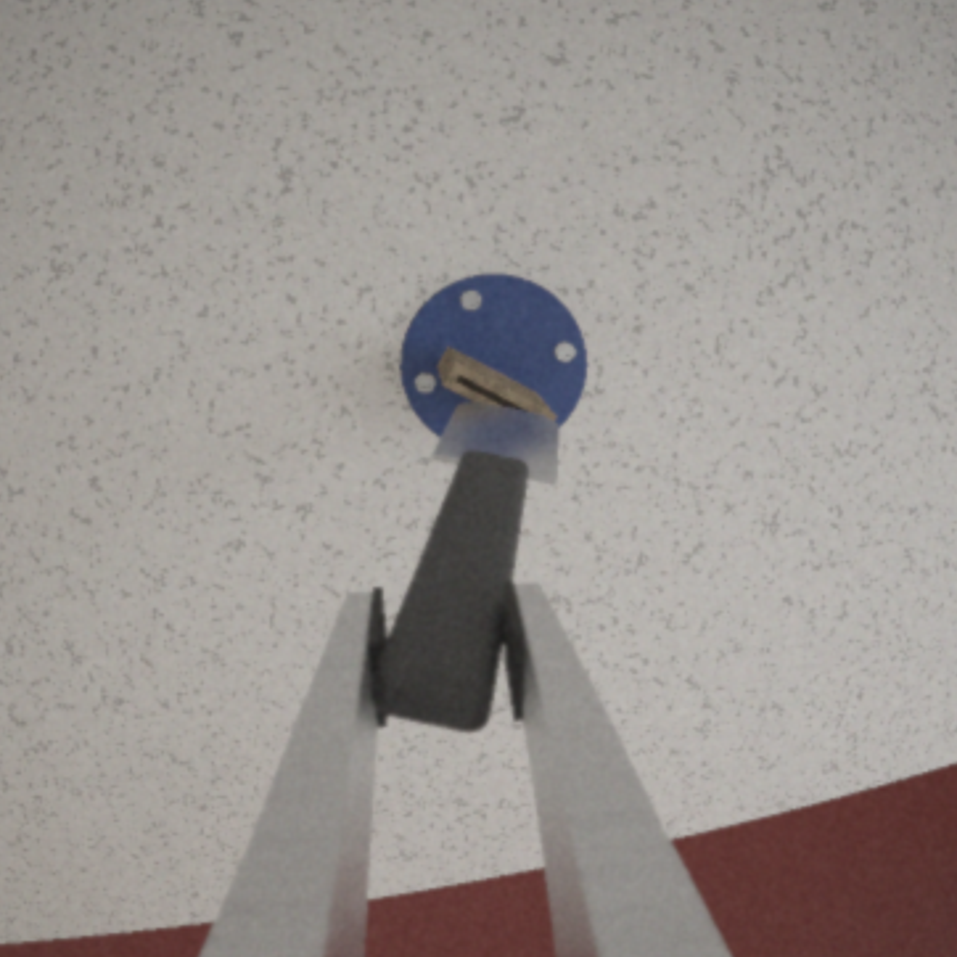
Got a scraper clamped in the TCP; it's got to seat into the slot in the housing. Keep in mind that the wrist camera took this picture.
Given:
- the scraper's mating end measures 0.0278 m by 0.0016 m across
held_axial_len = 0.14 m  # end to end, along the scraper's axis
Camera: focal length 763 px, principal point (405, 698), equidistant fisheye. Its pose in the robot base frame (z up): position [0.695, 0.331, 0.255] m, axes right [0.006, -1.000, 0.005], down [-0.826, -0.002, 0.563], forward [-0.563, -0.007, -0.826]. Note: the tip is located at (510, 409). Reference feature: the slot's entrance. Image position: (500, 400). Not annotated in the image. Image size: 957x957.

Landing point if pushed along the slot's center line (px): (507, 404)

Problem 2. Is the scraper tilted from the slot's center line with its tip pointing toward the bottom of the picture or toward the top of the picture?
Up

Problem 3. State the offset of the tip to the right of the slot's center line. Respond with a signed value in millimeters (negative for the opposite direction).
1.9

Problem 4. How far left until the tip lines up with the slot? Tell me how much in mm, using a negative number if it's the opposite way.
1.9
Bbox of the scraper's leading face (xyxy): [477, 401, 543, 417]

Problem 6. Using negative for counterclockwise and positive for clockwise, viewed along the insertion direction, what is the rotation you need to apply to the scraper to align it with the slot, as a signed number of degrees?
+19.6°

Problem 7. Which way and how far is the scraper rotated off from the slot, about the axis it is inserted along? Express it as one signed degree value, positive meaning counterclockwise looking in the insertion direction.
+19.6°

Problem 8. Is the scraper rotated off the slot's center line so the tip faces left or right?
Right

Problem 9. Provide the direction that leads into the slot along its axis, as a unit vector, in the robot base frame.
[0.00, 0.00, -1.00]
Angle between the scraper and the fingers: 10.1°

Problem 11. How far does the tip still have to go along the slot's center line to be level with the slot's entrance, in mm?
Can't tell exactly from nearly end-on: about 3 to 27 mm. A look from the side would help.
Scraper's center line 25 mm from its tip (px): (503, 434)

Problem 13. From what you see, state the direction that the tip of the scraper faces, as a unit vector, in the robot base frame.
[0.05, -0.20, -0.98]

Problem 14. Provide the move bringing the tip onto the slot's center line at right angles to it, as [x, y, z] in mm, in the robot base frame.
[1.0, 1.9, 0.0]

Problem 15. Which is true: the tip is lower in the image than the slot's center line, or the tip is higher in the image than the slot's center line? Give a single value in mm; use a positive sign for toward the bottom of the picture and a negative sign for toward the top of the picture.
1.0
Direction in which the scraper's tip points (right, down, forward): [0.19, -0.59, 0.79]

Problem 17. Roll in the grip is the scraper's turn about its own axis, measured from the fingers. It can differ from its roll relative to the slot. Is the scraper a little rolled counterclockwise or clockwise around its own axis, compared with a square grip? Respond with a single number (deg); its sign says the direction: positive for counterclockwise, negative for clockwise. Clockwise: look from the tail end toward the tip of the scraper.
-11.5
